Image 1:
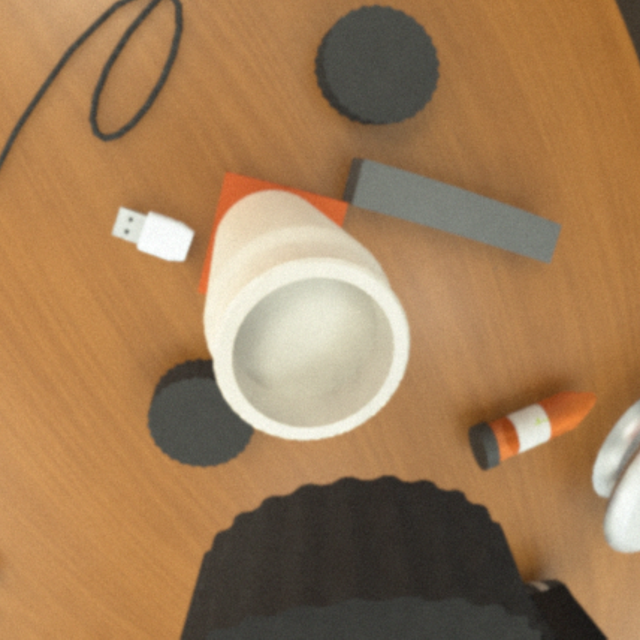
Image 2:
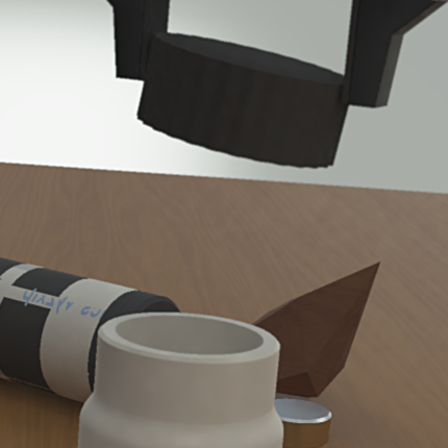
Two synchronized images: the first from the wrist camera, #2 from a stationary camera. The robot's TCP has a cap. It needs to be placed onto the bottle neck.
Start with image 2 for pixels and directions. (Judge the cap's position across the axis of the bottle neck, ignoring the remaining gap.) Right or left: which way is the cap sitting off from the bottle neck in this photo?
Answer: right
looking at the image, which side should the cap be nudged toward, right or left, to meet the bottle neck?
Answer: left
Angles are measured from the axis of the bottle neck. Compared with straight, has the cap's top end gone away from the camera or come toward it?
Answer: Toward
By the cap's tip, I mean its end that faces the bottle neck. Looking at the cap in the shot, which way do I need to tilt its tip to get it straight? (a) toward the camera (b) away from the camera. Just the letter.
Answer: a
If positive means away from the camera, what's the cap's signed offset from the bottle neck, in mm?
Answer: +18.8 mm
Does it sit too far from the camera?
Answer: Yes.
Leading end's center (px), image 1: [355, 591]
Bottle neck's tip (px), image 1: [315, 357]
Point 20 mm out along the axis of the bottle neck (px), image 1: [334, 408]
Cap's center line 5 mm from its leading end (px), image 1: [356, 617]
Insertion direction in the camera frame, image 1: [-0.02, -0.27, 0.96]
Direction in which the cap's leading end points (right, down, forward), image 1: [0.14, -0.28, 0.95]
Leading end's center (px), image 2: [235, 138]
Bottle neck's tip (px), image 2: [189, 334]
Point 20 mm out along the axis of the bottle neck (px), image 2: [196, 247]
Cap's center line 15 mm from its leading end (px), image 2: [250, 75]
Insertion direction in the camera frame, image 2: [-0.08, 0.97, 0.23]
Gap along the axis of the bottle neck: 42.5 mm
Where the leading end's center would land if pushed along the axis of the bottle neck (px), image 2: [219, 316]
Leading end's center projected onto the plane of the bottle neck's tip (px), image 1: [315, 439]
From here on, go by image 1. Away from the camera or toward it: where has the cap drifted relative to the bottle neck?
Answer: Away from it
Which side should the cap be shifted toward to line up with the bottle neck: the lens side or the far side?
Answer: the lens side
